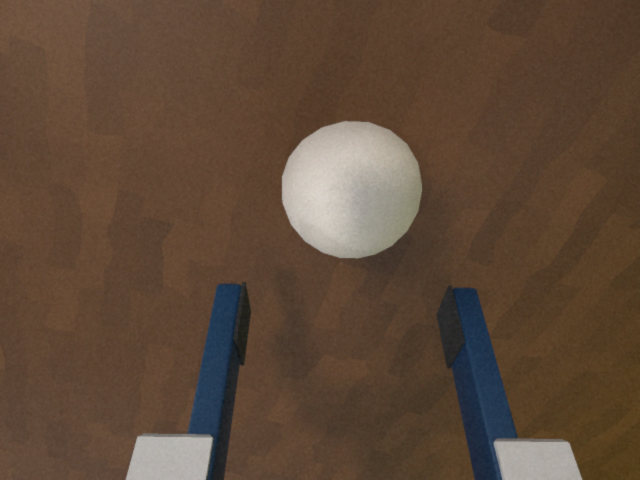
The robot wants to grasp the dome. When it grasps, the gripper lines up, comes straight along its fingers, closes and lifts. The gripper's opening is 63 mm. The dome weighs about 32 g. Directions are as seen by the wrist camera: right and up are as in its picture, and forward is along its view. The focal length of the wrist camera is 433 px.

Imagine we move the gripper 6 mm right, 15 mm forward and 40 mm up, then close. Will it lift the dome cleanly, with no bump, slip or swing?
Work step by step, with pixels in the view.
Open fingertips: (273, 180) and (447, 183)
Their height above the table: 25 mm
Way in: clear.
The fingers overlap it by 7 mm from their tips.
They meet a corner or a slope.
That's too steep for friction to hold.
Answer: No

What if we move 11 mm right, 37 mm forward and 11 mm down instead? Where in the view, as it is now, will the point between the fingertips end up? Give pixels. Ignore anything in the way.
(367, 314)

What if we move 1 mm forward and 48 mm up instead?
(345, 153)
